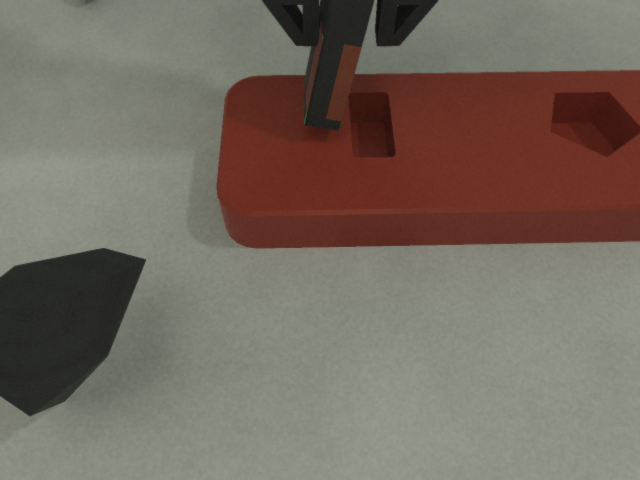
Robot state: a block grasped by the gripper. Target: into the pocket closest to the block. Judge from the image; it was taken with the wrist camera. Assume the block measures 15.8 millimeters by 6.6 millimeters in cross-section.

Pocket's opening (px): (371, 123)
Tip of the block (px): (320, 104)
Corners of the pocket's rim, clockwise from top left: (348, 92), (388, 92), (396, 157), (352, 157)
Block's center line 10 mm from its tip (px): (331, 57)
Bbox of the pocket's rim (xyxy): [348, 92, 396, 157]
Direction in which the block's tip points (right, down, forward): [-0.20, 0.67, 0.71]
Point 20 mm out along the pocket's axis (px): (380, 37)
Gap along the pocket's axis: 0.002 m
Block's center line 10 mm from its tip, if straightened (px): (321, 63)
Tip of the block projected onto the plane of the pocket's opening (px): (320, 112)

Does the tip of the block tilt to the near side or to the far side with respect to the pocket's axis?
Near side

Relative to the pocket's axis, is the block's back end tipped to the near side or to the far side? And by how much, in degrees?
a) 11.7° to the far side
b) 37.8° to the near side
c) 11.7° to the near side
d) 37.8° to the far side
a

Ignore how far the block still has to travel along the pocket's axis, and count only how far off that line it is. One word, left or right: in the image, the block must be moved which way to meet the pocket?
right

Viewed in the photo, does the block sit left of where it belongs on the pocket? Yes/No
Yes

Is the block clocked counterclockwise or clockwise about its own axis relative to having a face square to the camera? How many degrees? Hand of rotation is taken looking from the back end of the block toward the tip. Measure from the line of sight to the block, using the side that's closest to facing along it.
8.5° counterclockwise

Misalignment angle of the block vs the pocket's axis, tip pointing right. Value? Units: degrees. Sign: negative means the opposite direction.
-10.5

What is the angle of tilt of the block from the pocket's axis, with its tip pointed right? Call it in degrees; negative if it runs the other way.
-10.5

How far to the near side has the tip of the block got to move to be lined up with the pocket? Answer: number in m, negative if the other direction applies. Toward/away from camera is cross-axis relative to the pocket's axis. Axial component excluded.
0.002

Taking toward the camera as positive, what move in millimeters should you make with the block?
2 mm
